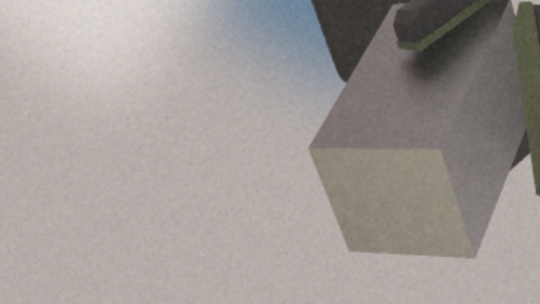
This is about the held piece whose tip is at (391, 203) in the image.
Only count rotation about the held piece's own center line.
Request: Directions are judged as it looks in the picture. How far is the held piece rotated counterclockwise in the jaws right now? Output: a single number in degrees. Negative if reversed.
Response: -4.1
